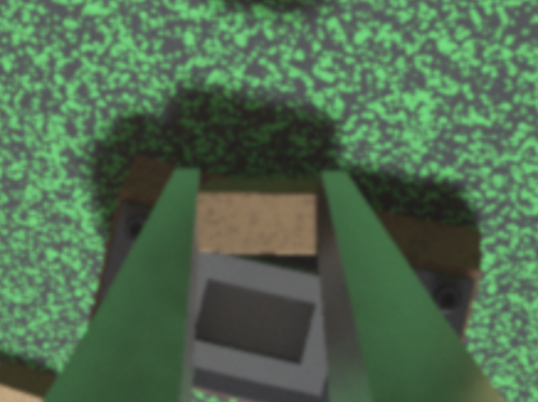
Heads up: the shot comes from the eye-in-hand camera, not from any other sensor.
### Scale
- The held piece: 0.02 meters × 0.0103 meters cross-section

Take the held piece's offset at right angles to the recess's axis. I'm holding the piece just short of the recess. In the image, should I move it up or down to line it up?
down
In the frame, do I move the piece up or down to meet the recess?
down
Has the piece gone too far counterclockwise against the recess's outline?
Yes
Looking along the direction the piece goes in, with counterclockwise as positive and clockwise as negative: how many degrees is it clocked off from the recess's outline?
12°
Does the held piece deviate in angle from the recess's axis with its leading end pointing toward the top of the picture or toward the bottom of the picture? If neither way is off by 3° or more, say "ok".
up
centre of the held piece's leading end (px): x=264, y=205
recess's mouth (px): x=253, y=321
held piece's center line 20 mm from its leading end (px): x=256, y=222
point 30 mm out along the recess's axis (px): x=243, y=348
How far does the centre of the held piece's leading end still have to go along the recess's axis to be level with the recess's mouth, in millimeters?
Hard to tell from nearly end-on: about 3 to 23 mm. A side view would help.
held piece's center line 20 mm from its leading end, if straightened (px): x=259, y=209
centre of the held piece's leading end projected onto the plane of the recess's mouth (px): x=268, y=203
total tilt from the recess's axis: 7°
